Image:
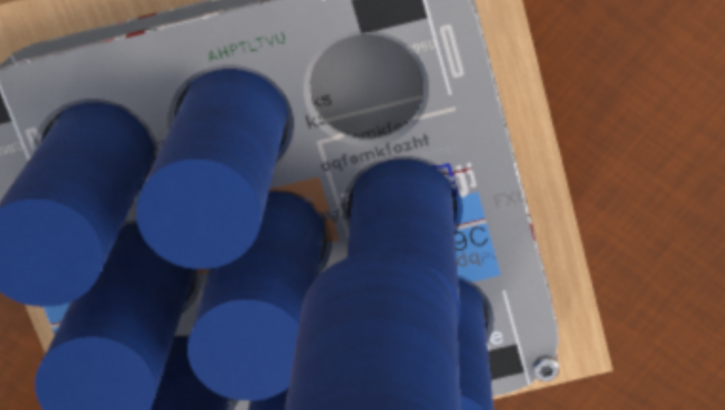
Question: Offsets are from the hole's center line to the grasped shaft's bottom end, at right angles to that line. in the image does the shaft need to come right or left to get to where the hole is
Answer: left
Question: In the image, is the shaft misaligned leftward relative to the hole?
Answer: No
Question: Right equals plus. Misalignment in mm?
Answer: 5.1 mm
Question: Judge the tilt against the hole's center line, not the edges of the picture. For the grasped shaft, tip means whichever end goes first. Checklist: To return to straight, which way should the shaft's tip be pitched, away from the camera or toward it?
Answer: The tip should be pitched 3° away from the camera.
